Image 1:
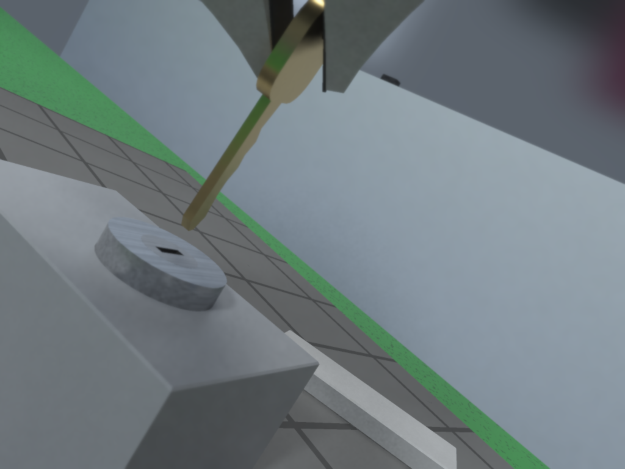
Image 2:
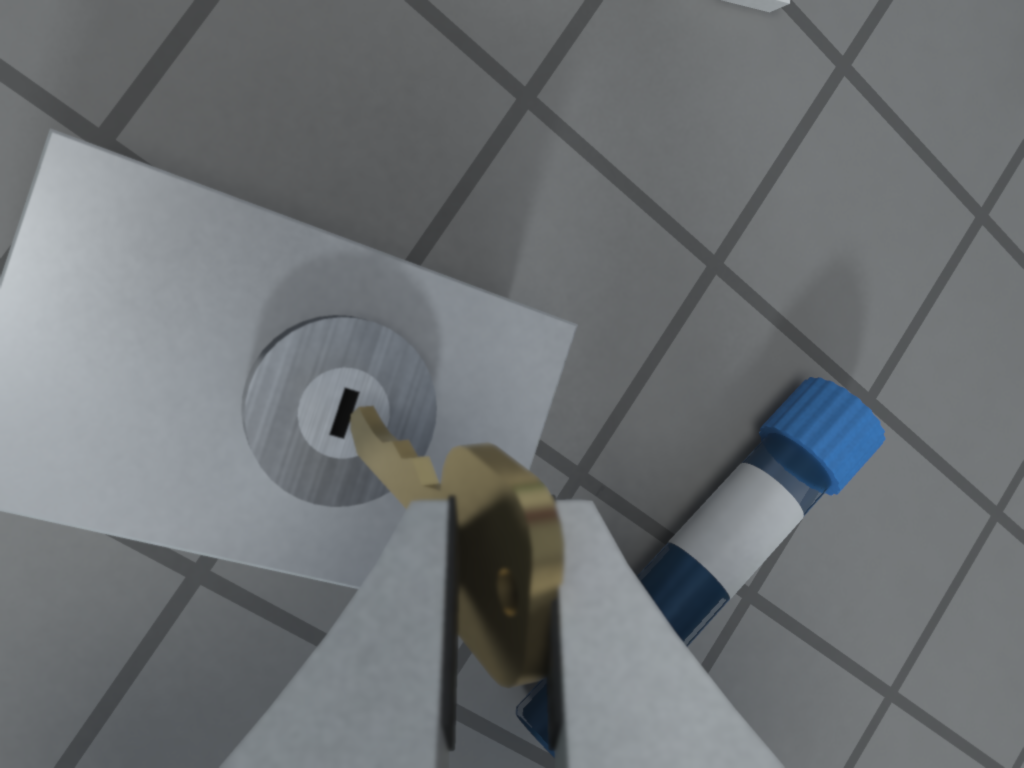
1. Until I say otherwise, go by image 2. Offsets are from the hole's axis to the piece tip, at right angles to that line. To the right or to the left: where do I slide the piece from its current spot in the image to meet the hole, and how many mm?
To the left, 1 mm
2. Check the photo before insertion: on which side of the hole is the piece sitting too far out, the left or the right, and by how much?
The right, 1 mm
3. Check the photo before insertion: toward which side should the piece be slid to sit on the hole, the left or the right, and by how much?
The left, 1 mm
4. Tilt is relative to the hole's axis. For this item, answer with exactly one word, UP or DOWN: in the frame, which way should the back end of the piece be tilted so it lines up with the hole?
UP
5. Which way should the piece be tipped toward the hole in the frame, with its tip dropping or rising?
dropping
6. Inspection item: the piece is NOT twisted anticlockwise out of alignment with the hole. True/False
False
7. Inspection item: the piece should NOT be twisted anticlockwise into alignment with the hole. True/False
True
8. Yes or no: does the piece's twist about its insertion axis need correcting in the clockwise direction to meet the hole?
Yes
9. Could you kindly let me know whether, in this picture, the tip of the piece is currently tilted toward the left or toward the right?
The tip is tilted toward the left.
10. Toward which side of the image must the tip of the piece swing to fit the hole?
Right
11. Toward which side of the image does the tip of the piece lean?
Left
